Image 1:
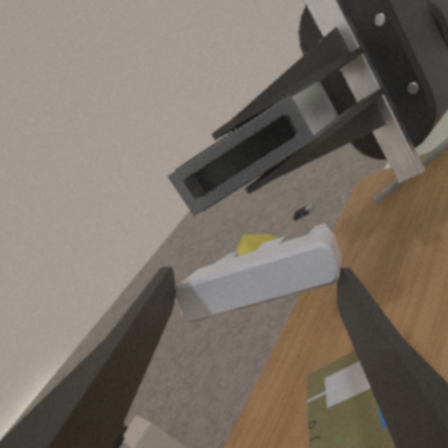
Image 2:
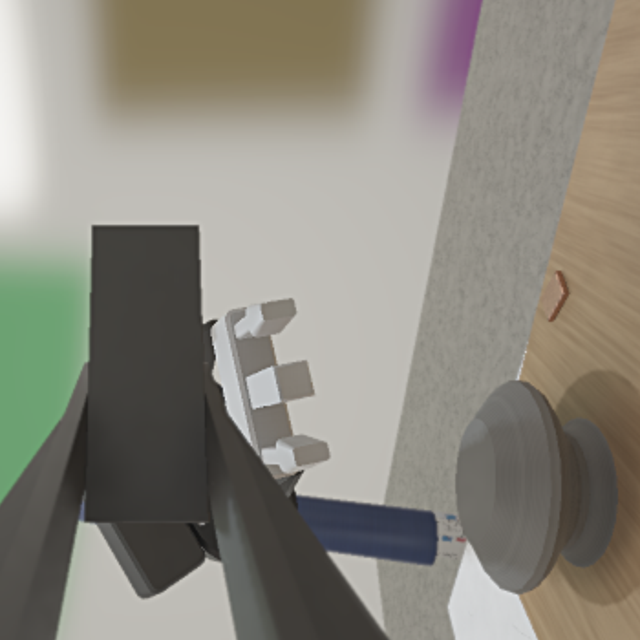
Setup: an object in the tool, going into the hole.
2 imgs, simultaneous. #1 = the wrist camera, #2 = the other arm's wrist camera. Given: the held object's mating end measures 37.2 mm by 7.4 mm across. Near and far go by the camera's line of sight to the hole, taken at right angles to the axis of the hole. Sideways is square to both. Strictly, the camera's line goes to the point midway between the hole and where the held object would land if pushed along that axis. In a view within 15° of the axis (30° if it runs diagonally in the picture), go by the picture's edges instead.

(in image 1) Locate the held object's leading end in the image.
[278, 250]
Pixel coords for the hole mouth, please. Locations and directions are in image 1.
[240, 158]
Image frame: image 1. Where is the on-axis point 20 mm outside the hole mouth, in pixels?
[234, 162]
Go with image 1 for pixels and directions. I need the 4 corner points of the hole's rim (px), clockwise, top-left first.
[181, 179], [286, 111], [300, 135], [196, 202]
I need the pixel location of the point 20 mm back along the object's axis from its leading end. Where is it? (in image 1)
[265, 266]
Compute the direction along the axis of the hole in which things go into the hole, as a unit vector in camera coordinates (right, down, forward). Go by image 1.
[0.03, -0.30, 0.95]
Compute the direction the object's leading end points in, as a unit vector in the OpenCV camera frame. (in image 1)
[0.21, -0.28, 0.94]
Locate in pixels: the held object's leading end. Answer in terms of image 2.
[294, 380]
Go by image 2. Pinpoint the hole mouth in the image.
[145, 398]
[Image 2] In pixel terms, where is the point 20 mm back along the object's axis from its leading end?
[263, 390]
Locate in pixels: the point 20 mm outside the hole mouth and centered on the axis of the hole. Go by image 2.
[145, 419]
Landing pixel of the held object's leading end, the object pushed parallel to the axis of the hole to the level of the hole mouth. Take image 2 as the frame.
[298, 376]
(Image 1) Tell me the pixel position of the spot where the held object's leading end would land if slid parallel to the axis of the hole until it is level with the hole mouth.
[278, 247]
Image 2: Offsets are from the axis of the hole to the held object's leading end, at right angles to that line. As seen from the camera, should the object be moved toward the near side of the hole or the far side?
near
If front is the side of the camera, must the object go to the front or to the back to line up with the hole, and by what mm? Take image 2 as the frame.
To the front, 18 mm.
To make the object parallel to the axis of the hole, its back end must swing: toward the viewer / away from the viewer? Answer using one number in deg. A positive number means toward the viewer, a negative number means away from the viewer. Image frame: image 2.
4
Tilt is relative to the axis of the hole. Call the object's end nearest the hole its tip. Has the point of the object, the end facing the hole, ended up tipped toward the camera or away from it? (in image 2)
Toward the camera
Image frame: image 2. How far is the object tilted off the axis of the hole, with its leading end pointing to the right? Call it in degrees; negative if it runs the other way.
10
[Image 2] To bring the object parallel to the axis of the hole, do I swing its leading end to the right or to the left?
Left
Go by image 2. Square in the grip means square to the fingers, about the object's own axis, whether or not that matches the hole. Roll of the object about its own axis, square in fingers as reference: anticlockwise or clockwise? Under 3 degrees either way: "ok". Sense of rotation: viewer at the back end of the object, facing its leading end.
Anticlockwise
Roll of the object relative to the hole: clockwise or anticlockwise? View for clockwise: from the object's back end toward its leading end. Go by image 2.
Clockwise
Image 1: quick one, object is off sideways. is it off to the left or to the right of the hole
to the right
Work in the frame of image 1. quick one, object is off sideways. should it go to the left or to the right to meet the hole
to the left
